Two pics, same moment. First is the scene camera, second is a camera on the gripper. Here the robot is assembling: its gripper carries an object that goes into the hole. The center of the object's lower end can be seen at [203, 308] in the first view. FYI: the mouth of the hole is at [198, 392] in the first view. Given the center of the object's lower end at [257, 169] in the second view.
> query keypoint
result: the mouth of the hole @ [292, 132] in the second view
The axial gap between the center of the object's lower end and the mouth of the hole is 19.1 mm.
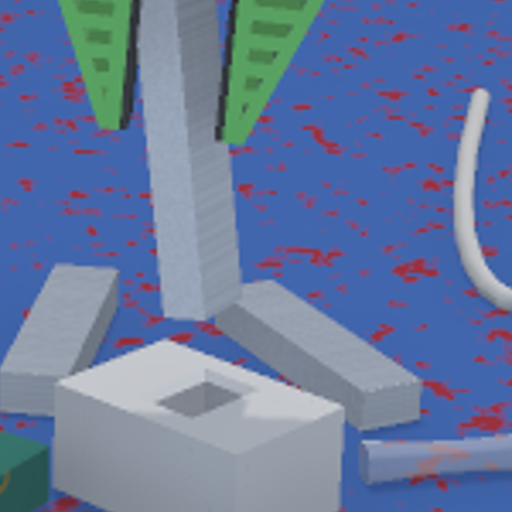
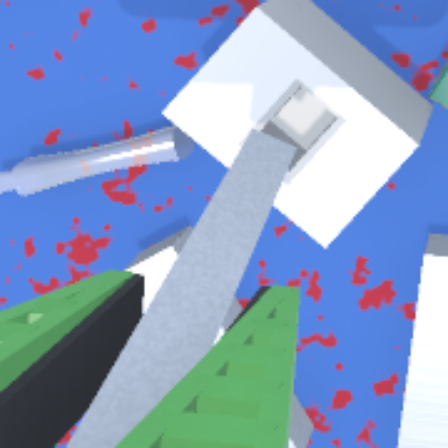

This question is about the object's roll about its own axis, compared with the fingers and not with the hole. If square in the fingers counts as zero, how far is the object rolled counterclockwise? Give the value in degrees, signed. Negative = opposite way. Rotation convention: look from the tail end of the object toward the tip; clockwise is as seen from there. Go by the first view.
-26.9
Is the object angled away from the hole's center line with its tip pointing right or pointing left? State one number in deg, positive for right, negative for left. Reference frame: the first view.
7.3
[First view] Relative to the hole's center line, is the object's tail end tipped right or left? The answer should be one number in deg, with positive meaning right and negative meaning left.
-7.3
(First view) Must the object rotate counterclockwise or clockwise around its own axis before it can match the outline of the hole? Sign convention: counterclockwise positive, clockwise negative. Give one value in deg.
-11.8
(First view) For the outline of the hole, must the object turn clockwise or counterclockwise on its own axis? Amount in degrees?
11.8° clockwise
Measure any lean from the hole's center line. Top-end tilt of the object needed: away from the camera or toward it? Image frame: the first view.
The top end needs tilting 5.1° toward the camera.
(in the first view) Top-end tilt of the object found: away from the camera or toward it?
The top end is tilted 5.1° away from the camera.
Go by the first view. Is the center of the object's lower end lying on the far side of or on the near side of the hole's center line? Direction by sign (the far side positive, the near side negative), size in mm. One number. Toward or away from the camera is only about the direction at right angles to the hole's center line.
-0.5
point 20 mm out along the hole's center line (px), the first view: [202, 303]
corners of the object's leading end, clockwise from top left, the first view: [163, 317], [202, 295], [242, 298], [204, 321]
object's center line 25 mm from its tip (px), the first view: [192, 190]
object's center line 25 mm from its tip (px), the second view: [214, 253]
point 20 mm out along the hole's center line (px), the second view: [256, 173]
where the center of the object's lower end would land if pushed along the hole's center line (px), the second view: [291, 130]
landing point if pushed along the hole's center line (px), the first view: [200, 393]
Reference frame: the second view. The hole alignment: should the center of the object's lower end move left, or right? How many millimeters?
0.2 mm right
